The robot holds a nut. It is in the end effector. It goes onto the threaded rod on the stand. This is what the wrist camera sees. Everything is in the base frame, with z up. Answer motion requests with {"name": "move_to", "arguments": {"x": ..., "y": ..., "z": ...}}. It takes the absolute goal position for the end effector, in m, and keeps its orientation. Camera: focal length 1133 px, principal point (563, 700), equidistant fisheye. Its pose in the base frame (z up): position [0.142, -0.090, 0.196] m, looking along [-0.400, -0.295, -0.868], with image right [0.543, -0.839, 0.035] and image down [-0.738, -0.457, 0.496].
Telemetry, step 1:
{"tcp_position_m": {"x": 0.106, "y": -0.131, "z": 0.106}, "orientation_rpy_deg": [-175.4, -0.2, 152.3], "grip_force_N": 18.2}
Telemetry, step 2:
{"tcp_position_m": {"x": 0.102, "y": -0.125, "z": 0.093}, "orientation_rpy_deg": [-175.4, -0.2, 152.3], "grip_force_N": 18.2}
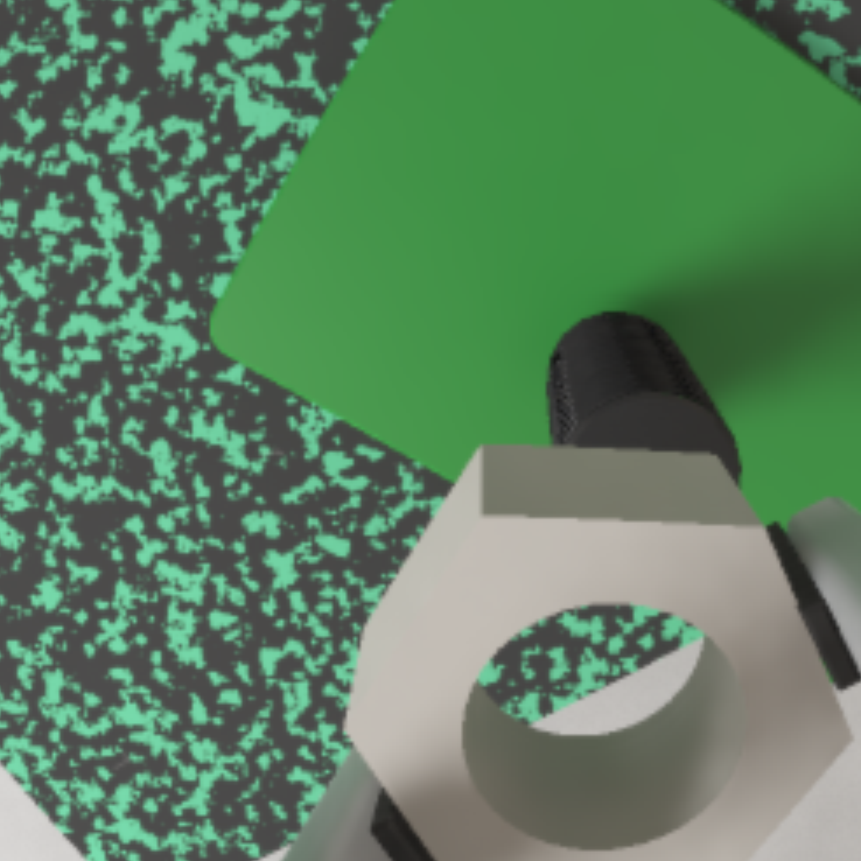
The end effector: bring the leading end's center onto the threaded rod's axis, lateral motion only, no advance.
{"name": "move_to", "arguments": {"x": 0.112, "y": -0.130, "z": 0.093}}
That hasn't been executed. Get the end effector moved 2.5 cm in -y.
{"name": "move_to", "arguments": {"x": 0.102, "y": -0.150, "z": 0.093}}
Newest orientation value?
[-175.4, -0.2, 152.3]
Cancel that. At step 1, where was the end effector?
{"x": 0.106, "y": -0.131, "z": 0.106}
